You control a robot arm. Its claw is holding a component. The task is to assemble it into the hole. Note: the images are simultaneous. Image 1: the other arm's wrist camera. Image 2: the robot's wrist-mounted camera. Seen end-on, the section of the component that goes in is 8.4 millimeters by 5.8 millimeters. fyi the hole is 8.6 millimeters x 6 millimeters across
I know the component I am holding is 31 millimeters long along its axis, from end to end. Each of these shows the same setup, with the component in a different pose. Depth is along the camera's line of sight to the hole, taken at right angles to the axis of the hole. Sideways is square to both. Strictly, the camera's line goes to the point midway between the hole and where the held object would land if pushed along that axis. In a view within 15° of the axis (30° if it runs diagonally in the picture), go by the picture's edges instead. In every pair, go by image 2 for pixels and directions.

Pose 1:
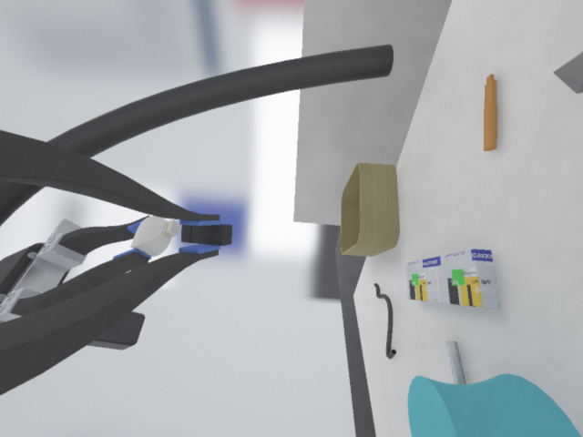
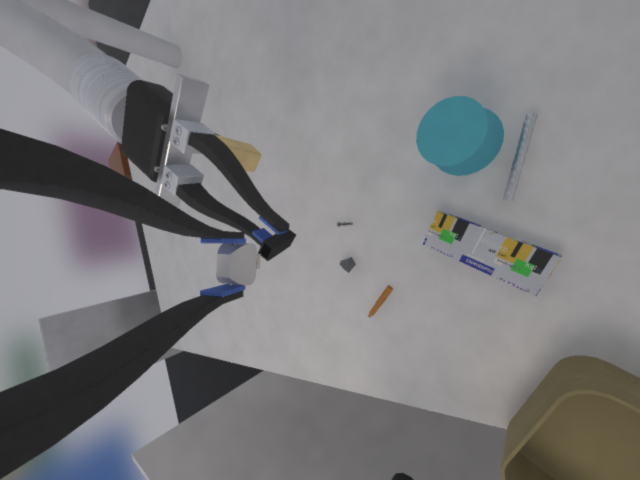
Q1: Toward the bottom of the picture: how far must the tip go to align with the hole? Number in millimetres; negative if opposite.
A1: -2
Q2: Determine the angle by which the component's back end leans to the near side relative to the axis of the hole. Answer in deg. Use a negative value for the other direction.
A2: 17
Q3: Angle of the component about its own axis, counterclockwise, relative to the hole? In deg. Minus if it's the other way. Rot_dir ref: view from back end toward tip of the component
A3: 35

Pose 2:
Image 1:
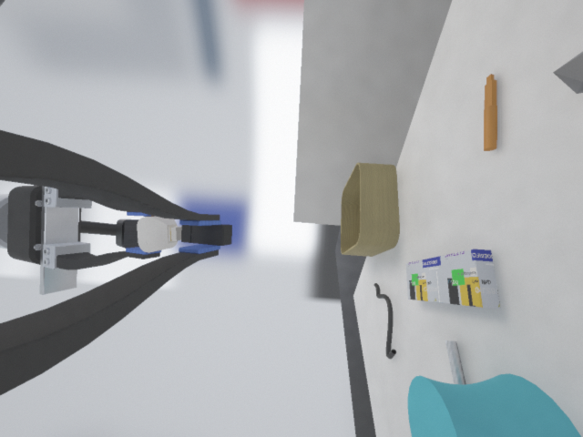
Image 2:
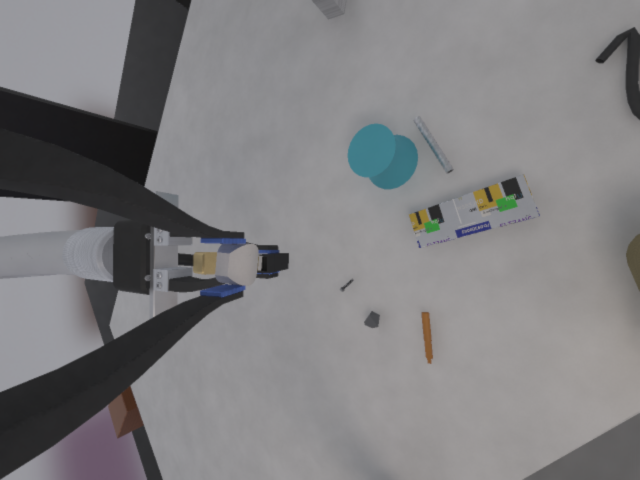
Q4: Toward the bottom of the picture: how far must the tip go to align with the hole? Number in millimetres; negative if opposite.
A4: 1
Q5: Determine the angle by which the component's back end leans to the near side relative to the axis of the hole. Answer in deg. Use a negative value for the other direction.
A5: 1
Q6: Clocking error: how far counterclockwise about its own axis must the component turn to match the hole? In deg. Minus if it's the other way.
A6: 3

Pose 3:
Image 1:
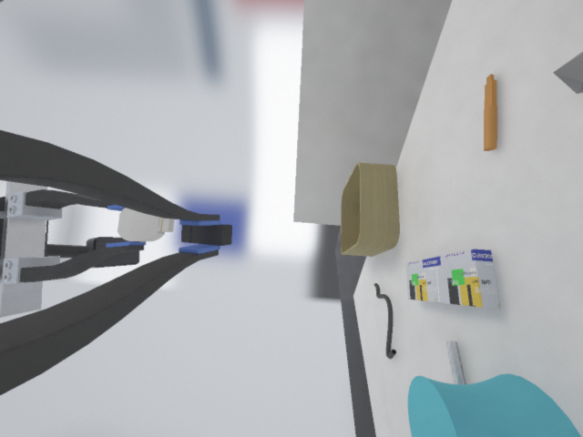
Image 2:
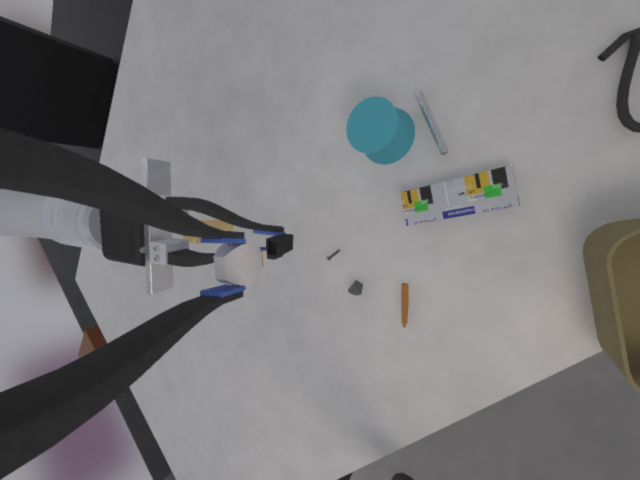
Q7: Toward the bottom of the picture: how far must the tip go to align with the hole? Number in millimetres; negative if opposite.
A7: -3
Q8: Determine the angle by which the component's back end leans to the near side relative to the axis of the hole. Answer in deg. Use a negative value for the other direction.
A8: -14
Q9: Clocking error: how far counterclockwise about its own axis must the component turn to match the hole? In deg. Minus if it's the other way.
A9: -7

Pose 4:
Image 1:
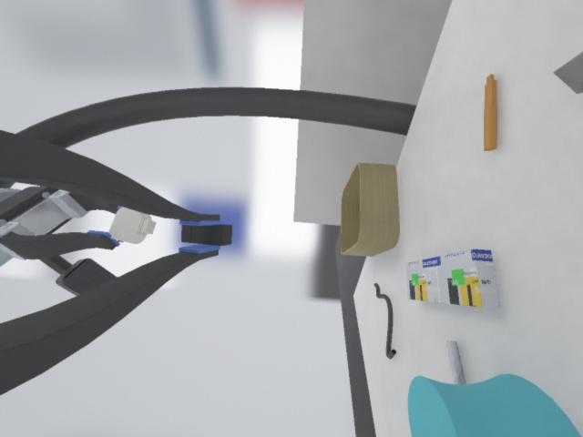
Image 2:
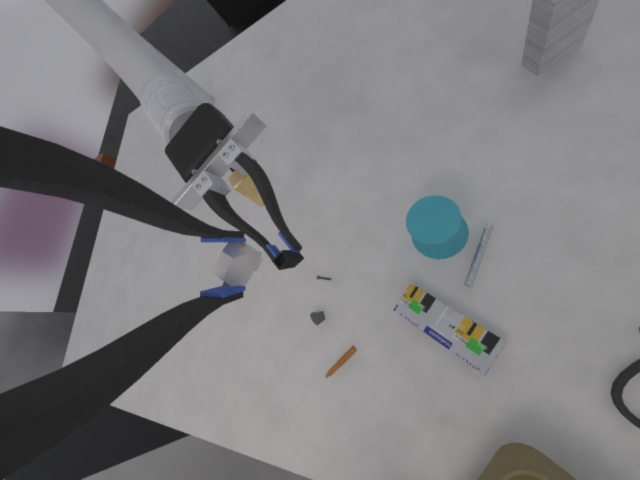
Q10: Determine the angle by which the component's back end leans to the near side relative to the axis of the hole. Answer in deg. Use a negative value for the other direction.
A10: 0
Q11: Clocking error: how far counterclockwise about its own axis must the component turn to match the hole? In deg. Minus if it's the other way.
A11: -19

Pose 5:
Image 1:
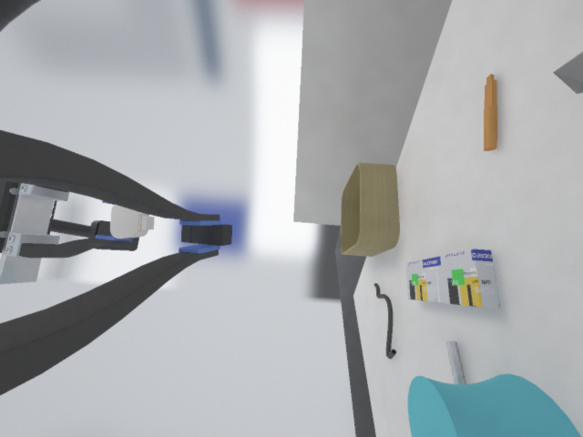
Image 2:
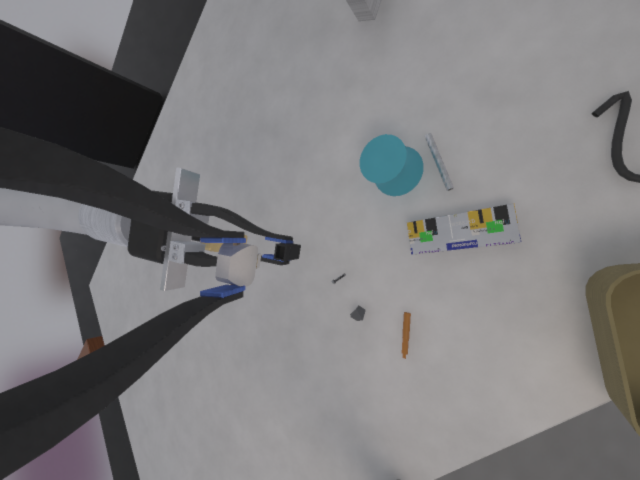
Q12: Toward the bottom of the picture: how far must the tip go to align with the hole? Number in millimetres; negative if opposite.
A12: -3
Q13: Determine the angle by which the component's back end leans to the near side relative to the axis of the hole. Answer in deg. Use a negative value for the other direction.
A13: -1
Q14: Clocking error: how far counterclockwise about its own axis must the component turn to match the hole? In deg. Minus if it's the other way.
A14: 0
